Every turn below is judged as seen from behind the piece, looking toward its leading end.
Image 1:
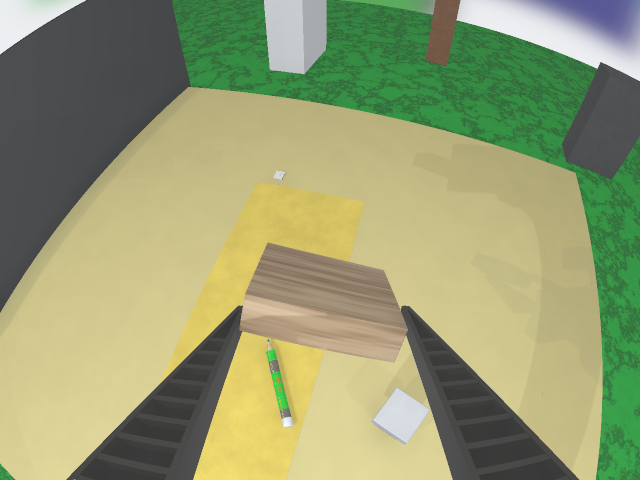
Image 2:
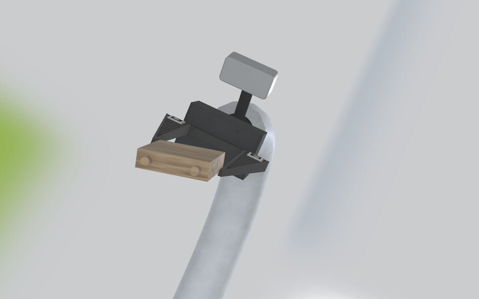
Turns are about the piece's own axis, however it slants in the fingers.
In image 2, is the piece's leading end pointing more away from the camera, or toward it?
toward

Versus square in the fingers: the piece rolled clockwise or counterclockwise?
clockwise
